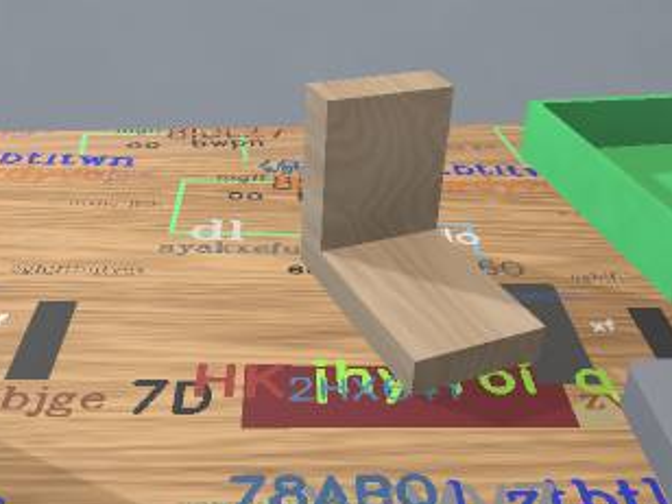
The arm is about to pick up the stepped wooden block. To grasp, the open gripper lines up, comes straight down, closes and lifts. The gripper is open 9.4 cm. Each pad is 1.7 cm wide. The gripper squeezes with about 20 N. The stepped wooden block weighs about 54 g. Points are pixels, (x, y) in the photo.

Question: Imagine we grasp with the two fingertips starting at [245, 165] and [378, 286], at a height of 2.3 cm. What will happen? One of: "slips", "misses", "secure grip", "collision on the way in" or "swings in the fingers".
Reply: secure grip
